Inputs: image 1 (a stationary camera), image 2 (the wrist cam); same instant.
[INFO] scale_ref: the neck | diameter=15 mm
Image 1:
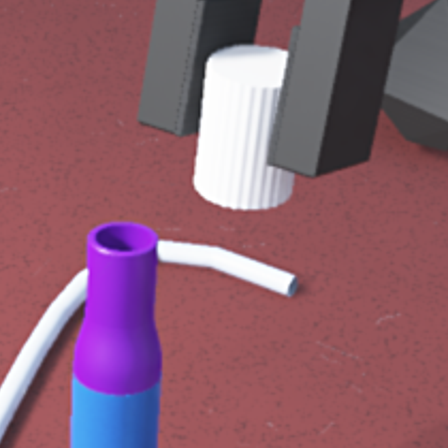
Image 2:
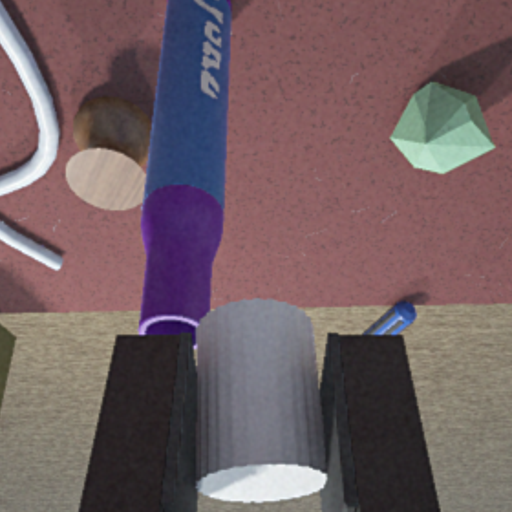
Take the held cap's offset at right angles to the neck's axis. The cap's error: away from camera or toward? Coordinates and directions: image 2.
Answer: Toward the camera.

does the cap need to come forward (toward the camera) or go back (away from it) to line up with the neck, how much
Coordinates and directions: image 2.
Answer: back, 20 mm
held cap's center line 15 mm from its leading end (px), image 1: [251, 121]
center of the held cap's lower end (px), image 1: [243, 186]
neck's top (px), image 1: [123, 237]
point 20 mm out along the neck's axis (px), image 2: [166, 421]
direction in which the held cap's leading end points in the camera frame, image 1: [-0.05, 0.83, 0.55]
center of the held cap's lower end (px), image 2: [254, 331]
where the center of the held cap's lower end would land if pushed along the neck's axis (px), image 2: [255, 282]
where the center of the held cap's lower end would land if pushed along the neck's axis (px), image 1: [239, 230]
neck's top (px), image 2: [173, 334]

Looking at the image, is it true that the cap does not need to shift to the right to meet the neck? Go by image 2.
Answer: Yes

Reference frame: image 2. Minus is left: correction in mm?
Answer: -15 mm

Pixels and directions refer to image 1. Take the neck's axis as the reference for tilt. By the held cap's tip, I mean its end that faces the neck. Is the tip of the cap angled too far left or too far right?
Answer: Too far left

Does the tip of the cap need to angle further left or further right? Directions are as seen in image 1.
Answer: Further right
